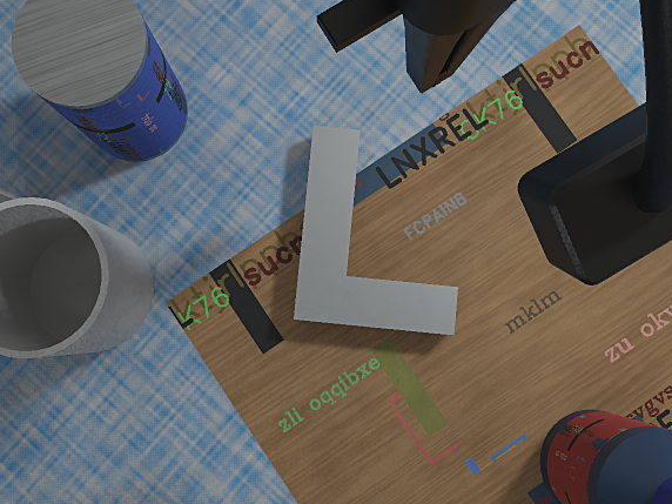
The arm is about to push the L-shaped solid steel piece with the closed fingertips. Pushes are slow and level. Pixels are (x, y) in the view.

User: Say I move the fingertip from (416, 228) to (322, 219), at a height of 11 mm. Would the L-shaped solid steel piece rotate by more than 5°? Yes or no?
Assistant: Yes
